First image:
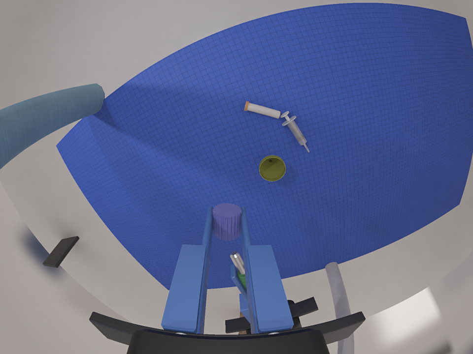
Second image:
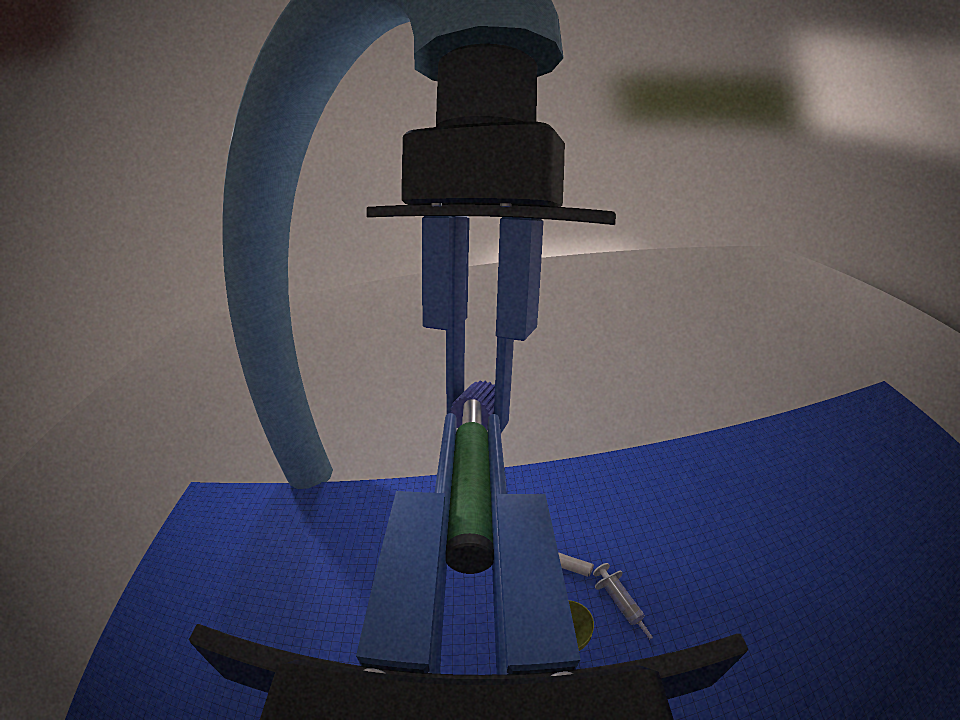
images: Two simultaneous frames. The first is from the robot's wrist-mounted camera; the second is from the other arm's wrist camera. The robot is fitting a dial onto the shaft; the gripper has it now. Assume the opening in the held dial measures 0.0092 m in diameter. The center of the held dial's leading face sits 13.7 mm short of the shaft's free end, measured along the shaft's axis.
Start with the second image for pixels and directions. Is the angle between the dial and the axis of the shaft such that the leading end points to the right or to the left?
Left
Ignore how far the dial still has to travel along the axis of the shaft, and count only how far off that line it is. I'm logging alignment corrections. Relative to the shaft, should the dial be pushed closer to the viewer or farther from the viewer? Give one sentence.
It should be pushed closer to the viewer.
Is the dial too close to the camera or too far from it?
Too far
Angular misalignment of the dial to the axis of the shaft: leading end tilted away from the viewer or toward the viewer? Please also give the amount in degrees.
0.0°
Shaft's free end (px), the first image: [233, 253]
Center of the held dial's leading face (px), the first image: [226, 232]
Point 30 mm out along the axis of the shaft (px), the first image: [220, 227]
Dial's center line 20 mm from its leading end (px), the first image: [227, 213]
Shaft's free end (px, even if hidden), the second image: [472, 405]
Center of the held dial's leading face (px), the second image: [470, 416]
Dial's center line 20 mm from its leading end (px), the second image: [483, 401]
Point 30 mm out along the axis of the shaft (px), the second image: [472, 381]
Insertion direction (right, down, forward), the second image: [0.01, 0.36, -0.93]
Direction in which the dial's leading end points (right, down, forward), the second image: [-0.36, 0.32, -0.88]
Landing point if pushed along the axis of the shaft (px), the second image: [469, 429]
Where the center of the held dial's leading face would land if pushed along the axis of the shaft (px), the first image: [232, 243]
